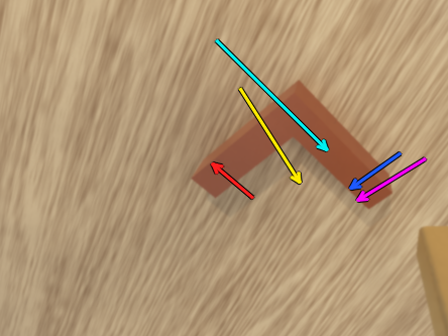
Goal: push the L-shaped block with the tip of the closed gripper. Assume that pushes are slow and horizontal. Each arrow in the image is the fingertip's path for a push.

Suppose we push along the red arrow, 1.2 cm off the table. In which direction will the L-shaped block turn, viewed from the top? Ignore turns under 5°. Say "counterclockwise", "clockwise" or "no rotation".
clockwise
